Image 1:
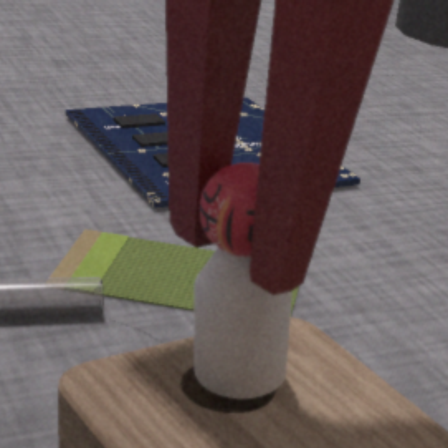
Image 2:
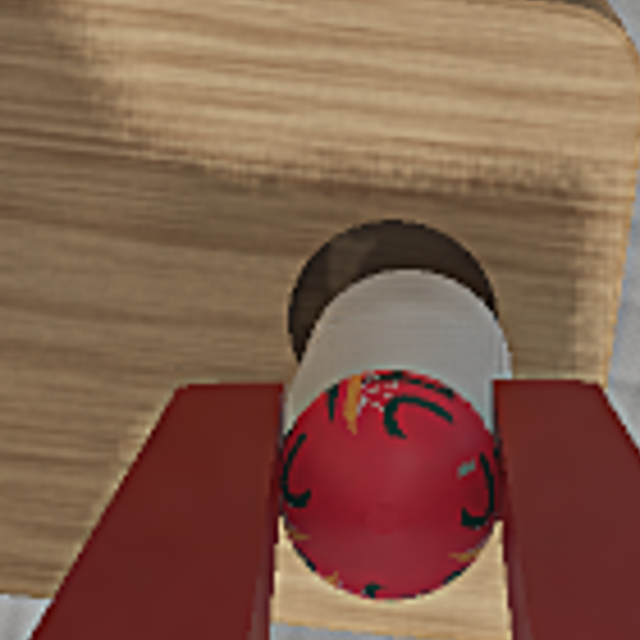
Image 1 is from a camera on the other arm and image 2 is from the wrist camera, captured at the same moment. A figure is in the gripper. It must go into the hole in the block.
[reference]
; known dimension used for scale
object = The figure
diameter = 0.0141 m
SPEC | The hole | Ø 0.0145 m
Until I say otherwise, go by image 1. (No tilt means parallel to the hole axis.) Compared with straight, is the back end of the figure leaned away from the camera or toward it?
Toward the camera
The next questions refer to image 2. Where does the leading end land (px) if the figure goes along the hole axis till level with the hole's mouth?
(408, 364)
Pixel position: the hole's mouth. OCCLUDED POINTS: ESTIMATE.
(392, 321)
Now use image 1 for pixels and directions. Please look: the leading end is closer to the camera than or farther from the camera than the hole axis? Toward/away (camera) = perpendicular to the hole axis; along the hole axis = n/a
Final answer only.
Farther
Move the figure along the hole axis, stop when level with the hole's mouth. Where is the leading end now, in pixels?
(239, 376)
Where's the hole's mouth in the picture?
(228, 385)
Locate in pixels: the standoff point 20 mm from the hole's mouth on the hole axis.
(240, 267)
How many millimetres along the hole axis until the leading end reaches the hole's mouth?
0.9 mm
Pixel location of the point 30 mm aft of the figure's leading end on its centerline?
(246, 196)
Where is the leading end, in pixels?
(240, 371)
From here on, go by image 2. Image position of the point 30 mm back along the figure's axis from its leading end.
(387, 495)
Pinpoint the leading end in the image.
(408, 369)
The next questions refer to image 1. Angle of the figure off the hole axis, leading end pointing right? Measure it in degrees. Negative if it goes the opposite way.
+3
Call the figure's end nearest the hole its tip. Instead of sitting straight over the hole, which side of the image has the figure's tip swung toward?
Right
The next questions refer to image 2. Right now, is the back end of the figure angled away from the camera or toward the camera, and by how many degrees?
Toward the camera, 6 degrees
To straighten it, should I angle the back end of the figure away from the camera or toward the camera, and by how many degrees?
Away from the camera, 6 degrees
